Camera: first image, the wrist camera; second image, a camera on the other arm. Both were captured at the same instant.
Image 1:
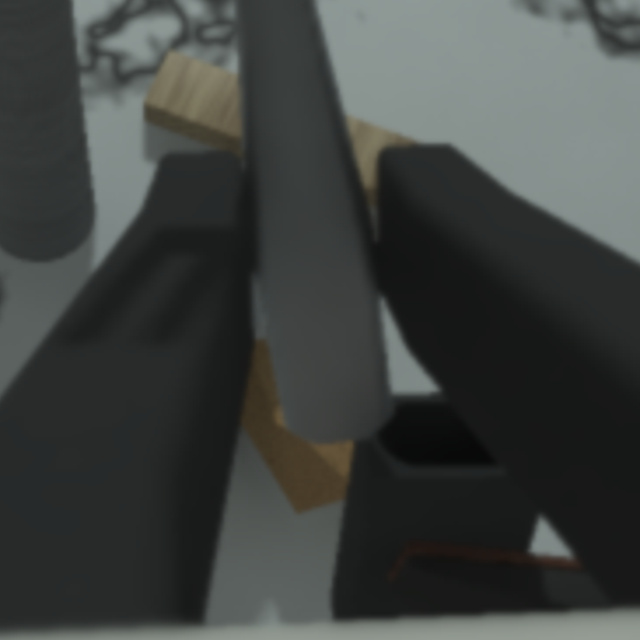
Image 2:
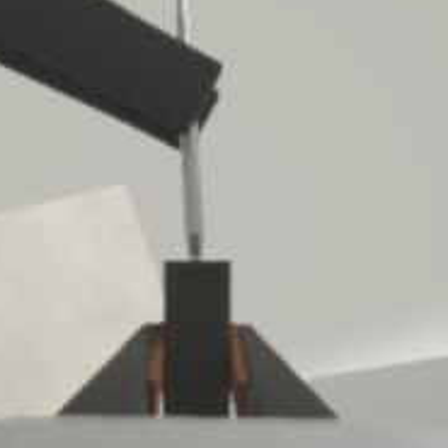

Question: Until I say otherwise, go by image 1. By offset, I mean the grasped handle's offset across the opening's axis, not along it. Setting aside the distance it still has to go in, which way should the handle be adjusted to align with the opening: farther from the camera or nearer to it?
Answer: Farther

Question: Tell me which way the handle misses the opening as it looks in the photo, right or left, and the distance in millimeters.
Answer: Left, 13.5 millimeters

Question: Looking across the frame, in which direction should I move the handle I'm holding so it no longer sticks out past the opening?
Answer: To the right.

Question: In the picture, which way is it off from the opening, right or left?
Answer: left

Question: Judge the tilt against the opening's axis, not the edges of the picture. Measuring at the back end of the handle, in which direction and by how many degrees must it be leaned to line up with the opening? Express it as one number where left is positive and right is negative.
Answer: -9°

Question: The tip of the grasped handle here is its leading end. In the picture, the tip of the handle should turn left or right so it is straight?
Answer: left

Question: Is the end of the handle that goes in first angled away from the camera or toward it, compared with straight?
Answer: away
